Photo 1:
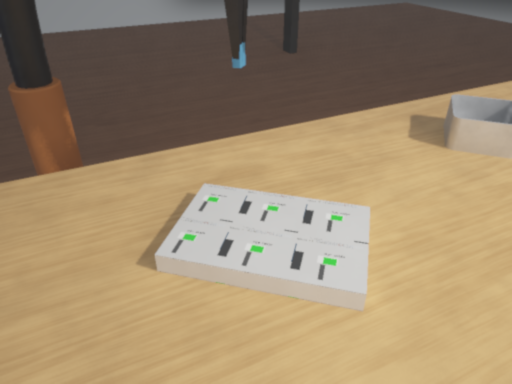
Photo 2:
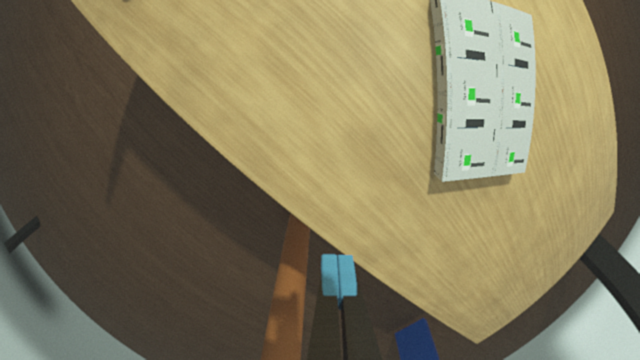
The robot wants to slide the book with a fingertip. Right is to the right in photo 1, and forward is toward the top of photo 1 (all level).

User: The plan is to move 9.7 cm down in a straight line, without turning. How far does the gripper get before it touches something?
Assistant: All the way
